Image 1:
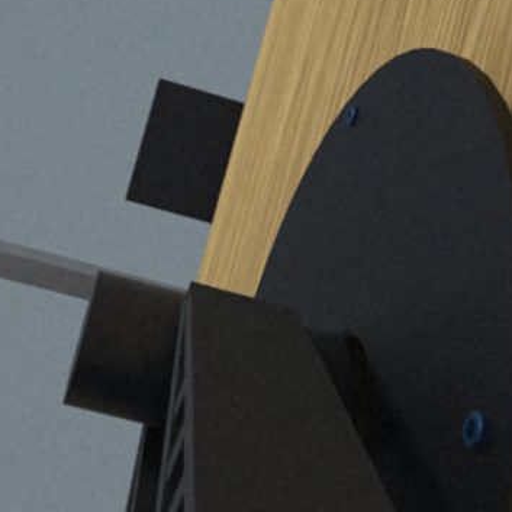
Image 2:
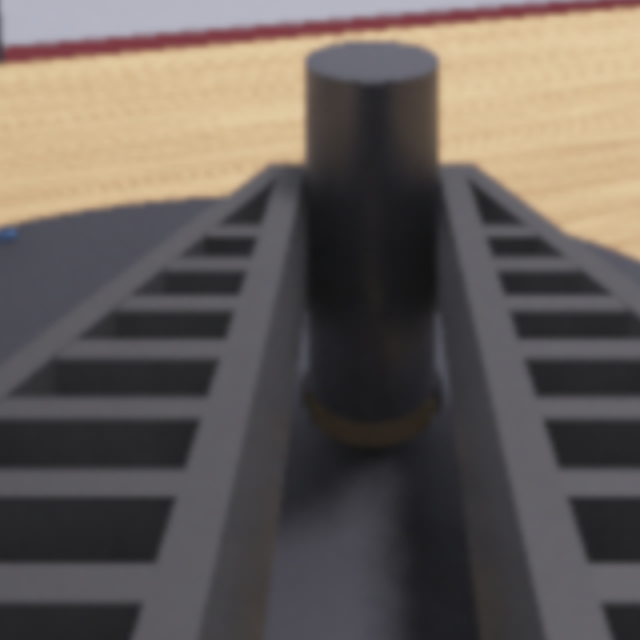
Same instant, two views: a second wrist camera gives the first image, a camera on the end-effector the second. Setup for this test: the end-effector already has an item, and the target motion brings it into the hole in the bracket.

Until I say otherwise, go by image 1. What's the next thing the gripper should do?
It's lined up and straight, so push it straight in.
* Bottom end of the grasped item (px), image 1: (331, 397)
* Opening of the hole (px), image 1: (344, 400)
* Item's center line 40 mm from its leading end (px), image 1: (97, 337)
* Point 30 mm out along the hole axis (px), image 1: (170, 356)
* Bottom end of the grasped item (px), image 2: (371, 372)
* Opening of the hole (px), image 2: (372, 388)
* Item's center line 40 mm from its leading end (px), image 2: (372, 78)
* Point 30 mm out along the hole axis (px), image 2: (372, 172)
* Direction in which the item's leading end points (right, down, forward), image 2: [0.00, 0.97, 0.23]
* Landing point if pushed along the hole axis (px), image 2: (371, 388)
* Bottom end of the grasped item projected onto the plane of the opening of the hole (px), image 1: (344, 400)
